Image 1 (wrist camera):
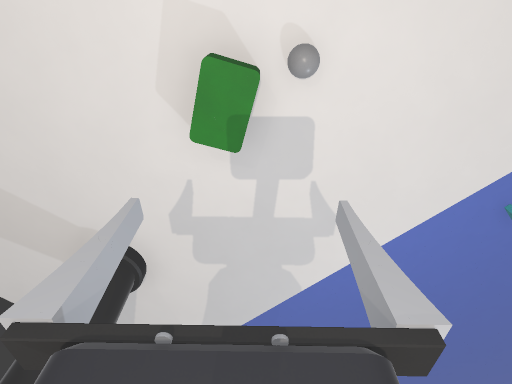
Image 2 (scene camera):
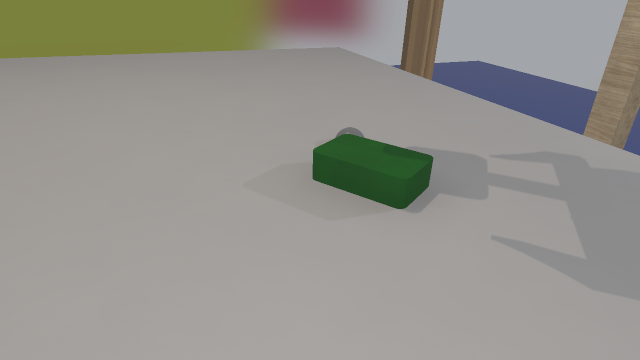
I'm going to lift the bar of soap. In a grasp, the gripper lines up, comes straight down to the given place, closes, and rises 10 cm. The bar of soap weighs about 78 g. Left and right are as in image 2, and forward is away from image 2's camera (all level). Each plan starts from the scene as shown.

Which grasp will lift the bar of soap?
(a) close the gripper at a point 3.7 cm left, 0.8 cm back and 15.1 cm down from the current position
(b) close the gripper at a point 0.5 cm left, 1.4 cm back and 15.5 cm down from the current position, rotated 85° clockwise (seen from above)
(a)
